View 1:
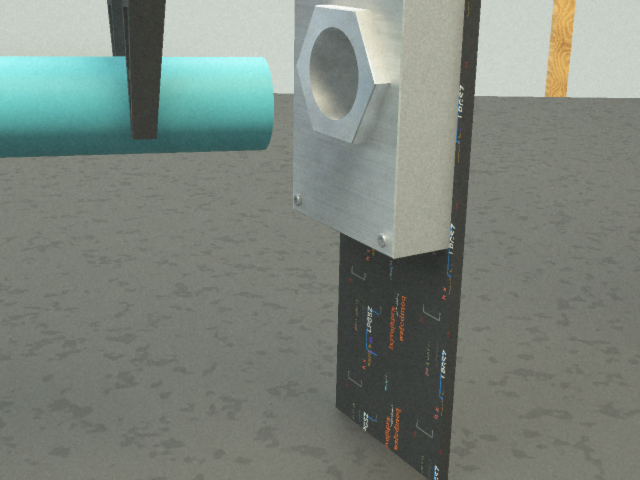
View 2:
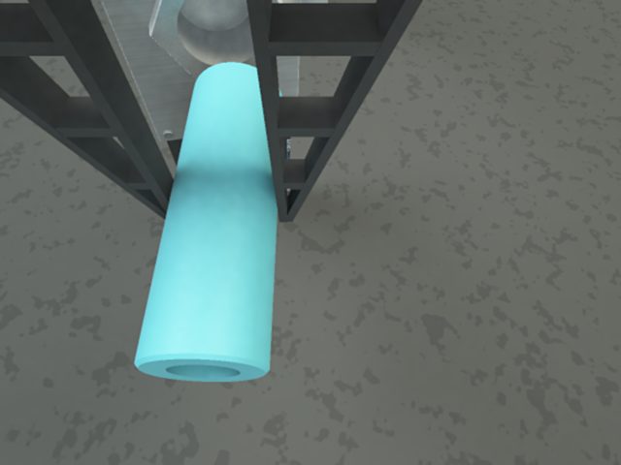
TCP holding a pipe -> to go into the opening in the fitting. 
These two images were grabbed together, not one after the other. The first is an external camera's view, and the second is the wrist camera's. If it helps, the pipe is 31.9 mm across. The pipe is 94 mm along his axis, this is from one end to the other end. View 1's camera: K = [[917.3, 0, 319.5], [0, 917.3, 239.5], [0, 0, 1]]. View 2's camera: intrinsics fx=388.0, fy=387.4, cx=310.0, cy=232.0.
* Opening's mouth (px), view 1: [333, 74]
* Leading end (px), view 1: [262, 103]
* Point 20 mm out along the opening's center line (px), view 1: [284, 77]
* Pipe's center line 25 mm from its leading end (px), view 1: [190, 104]
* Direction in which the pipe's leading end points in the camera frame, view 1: [0.95, -0.06, 0.30]
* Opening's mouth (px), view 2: [223, 29]
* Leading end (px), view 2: [239, 100]
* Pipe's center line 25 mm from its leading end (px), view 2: [232, 153]
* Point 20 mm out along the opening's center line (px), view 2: [230, 64]
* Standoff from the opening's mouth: 29.2 mm
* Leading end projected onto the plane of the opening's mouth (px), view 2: [227, 48]
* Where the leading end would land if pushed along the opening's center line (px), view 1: [333, 97]
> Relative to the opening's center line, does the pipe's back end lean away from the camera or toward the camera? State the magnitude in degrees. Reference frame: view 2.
Toward, 2°
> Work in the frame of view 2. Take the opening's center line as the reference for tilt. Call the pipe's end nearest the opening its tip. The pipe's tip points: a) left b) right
b
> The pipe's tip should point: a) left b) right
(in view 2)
a
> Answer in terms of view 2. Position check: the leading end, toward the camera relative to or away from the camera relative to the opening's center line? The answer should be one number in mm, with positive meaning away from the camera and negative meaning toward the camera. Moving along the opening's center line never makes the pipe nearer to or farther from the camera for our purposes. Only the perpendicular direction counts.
+8.5
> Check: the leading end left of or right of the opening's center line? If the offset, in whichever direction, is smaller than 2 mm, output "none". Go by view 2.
none
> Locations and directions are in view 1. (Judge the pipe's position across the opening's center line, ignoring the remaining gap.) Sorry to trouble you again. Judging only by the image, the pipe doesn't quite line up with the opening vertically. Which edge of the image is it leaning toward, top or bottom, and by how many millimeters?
Bottom, 8.5 mm
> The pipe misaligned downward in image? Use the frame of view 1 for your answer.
Yes
